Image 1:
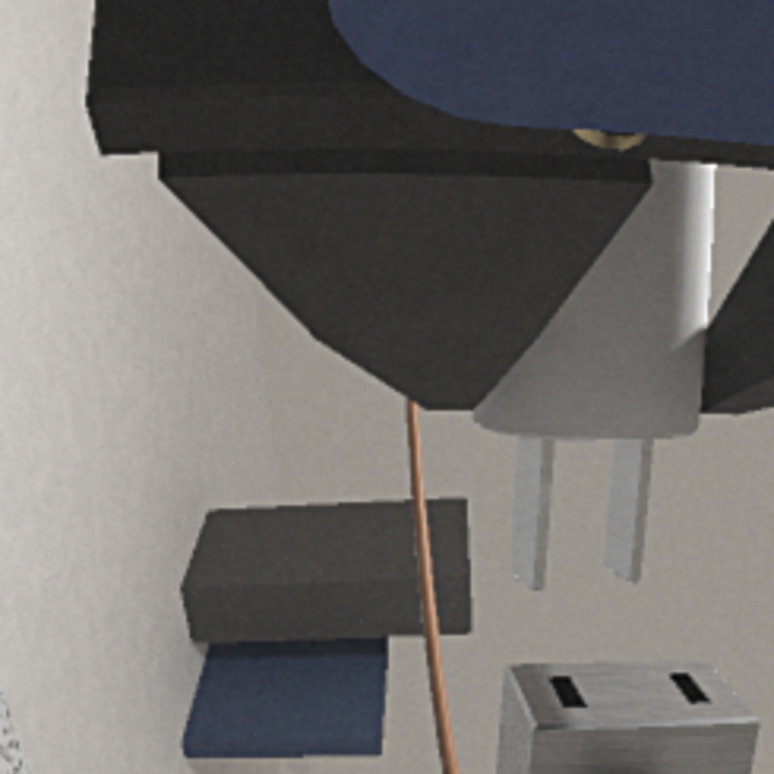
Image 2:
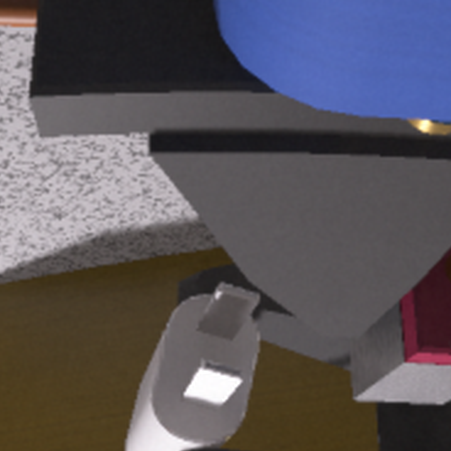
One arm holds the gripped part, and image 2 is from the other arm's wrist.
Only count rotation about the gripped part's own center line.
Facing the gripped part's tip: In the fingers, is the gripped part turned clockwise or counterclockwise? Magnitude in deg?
clockwise, 13°

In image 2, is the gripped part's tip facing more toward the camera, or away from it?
toward
